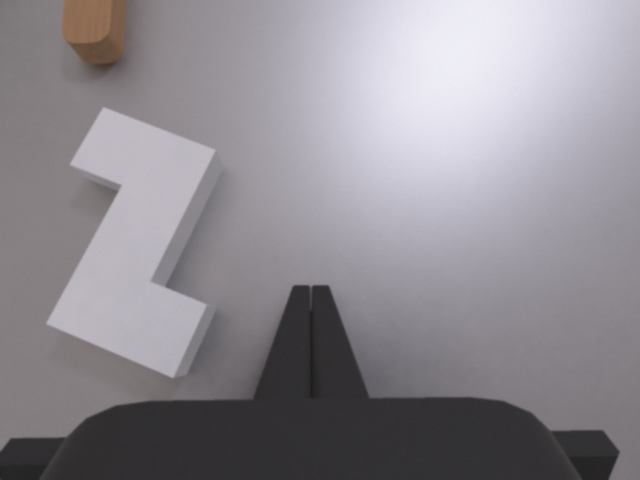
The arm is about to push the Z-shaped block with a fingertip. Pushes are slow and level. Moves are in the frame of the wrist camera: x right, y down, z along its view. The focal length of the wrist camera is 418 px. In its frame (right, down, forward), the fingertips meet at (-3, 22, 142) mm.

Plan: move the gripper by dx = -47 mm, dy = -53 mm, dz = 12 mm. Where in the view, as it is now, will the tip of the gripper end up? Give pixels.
(182, 155)

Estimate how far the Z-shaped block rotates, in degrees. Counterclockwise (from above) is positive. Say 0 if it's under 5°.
23
